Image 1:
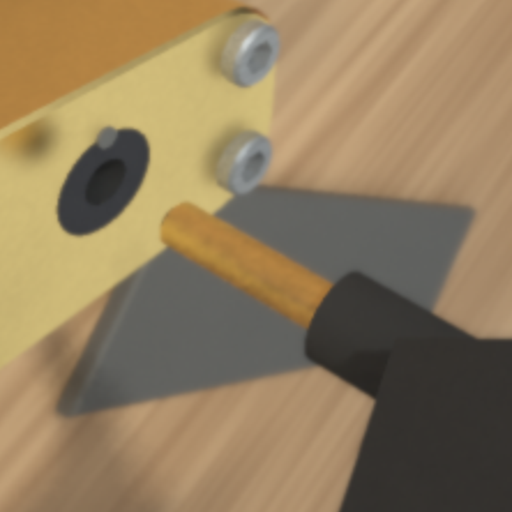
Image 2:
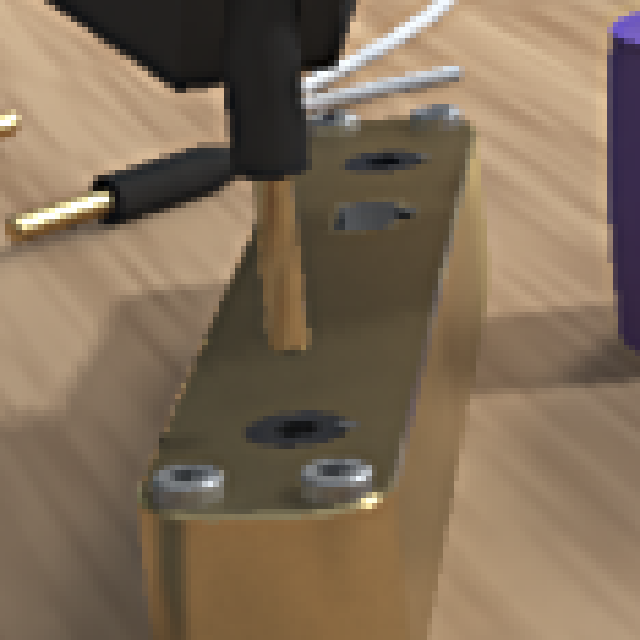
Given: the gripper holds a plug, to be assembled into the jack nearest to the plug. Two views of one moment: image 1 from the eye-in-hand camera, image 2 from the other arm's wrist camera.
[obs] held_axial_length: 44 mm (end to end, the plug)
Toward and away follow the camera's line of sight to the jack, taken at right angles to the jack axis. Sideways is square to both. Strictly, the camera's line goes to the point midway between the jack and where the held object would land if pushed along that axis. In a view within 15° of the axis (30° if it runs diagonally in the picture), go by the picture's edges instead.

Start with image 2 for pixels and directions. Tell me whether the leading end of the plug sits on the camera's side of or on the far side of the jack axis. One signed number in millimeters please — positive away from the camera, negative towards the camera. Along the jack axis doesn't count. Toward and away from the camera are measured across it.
0.0
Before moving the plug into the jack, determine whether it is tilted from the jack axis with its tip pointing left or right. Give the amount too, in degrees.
0°
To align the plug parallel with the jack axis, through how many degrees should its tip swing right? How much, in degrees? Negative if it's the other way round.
0
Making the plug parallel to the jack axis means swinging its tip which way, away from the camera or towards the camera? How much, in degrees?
0°
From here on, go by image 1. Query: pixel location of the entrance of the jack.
(105, 181)
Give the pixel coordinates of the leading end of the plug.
(172, 220)
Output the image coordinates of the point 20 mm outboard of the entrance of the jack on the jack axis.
(276, 280)
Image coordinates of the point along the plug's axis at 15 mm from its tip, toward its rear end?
(306, 298)
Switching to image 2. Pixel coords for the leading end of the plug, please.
(289, 349)
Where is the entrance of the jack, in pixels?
(296, 429)
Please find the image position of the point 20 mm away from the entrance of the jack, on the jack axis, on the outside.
(277, 231)
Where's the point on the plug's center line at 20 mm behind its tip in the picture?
(269, 149)
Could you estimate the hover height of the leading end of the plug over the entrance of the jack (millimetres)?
8.2
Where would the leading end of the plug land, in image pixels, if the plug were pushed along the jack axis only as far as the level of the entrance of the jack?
(297, 429)
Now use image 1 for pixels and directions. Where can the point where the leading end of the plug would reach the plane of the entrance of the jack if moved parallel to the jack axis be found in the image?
(105, 181)
